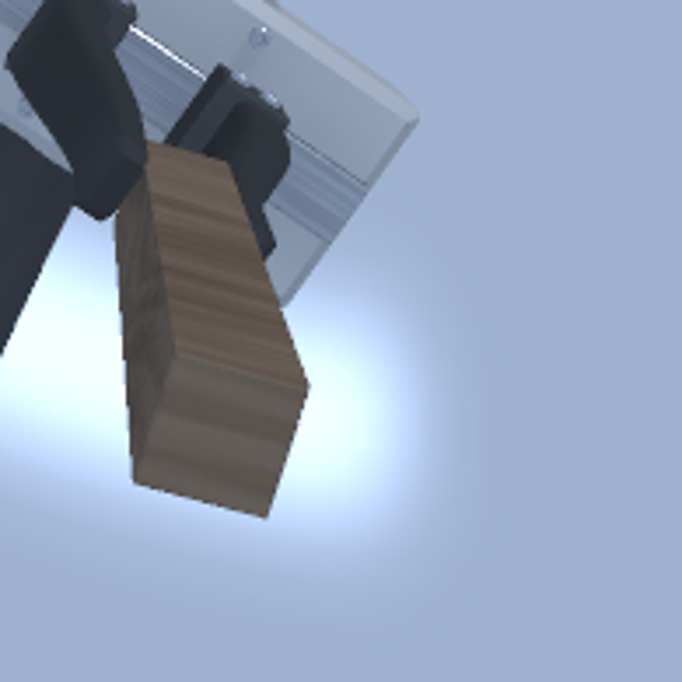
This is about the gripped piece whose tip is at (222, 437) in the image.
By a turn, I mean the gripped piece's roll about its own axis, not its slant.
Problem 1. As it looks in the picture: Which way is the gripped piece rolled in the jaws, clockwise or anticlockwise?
Anticlockwise
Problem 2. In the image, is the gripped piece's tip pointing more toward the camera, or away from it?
Toward
